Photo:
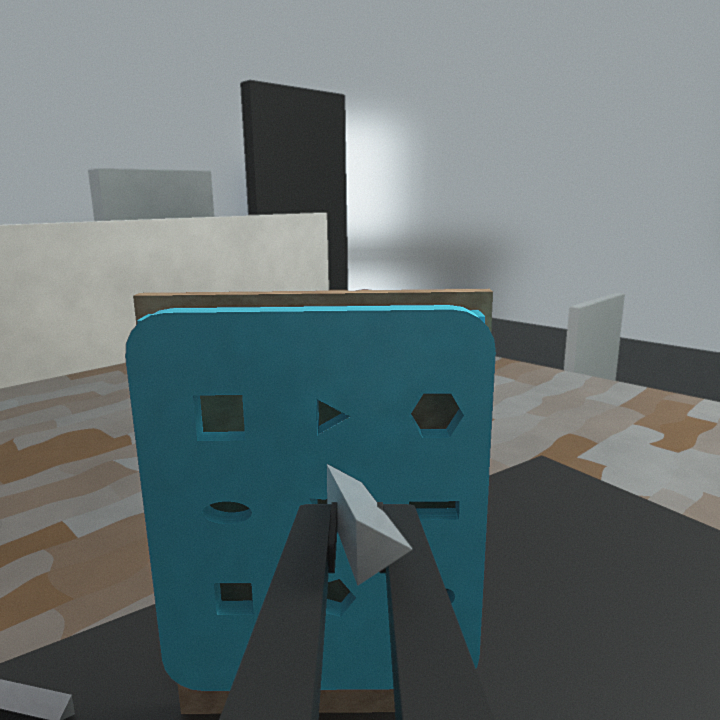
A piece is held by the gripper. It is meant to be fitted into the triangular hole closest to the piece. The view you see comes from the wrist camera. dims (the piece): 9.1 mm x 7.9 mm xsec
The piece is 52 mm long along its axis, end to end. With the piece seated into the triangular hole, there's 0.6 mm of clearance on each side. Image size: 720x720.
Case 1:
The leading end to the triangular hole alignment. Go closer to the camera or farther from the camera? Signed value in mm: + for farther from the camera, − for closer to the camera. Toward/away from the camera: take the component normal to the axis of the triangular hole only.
+1
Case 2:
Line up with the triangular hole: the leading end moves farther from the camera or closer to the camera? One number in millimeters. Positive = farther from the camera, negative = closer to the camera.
+1
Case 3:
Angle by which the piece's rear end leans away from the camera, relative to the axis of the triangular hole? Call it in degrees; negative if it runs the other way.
-18
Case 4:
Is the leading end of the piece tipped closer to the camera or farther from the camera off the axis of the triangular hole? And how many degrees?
farther, 18°
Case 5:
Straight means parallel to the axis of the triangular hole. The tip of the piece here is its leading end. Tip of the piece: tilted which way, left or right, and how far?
6° to the left
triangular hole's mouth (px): x=328, y=417
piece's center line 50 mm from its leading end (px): x=373, y=547
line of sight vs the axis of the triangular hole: 21°
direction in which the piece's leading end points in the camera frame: [-0.13, 0.03, 0.99]
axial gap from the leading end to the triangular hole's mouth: 42 mm
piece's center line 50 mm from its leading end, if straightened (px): x=327, y=646
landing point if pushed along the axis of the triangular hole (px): x=343, y=416
